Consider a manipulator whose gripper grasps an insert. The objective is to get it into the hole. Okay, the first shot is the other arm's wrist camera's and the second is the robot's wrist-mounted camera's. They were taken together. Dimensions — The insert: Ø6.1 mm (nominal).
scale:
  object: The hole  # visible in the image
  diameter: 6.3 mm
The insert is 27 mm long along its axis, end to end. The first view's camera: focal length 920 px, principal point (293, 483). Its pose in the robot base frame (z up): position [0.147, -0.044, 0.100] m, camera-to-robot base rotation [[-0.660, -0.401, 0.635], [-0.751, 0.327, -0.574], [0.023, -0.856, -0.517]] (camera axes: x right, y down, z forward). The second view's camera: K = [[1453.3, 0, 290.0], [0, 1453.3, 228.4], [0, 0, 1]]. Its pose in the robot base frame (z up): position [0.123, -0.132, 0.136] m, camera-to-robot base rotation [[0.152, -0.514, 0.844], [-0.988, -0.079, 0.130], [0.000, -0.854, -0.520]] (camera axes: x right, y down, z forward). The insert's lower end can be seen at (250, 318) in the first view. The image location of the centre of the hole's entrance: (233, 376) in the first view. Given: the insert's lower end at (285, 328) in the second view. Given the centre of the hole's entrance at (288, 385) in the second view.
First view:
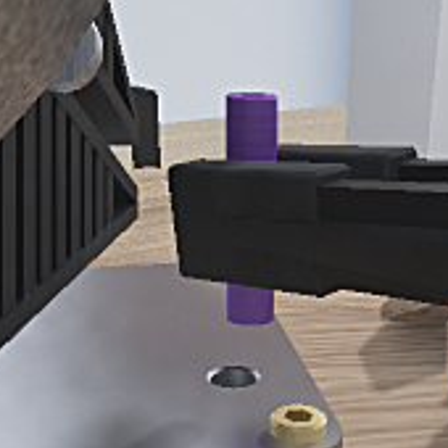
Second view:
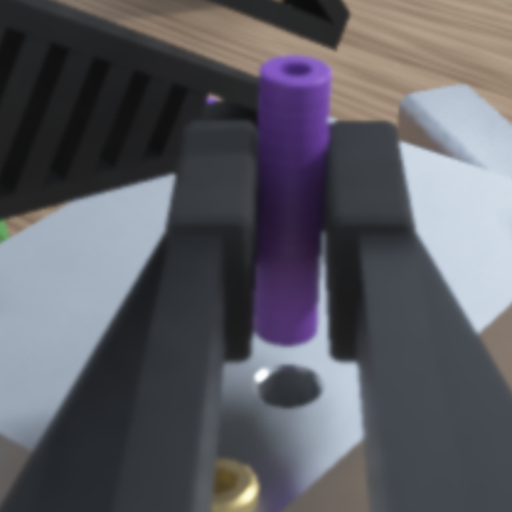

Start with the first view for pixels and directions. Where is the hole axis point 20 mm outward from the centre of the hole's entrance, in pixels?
(231, 229)
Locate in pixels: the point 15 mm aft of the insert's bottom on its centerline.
(250, 198)
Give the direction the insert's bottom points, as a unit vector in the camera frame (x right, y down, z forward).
[-0.03, 0.88, 0.48]
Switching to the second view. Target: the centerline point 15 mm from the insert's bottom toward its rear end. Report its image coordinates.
(291, 188)
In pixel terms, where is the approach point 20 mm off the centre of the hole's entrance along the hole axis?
(287, 213)
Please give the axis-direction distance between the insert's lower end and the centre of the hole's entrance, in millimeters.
9.3
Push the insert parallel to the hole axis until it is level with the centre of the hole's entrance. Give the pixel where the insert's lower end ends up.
(285, 406)
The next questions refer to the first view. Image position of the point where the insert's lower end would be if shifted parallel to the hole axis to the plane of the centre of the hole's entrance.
(250, 384)
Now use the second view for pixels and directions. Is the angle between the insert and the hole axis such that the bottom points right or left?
Left
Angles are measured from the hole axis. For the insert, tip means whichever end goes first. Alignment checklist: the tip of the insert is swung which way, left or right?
left
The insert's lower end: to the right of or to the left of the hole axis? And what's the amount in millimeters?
0.2 mm left
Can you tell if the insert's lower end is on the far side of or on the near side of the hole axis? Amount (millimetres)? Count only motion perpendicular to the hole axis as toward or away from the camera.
3.3 mm to the near side
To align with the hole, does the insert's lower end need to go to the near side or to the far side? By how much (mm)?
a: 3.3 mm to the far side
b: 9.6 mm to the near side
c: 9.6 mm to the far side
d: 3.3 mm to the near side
a
